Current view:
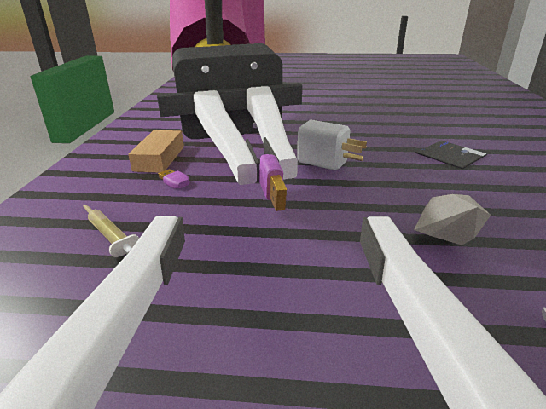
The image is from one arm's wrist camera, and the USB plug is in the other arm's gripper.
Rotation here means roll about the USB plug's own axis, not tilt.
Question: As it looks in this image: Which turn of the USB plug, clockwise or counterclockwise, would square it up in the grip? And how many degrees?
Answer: Counterclockwise, 2 deg
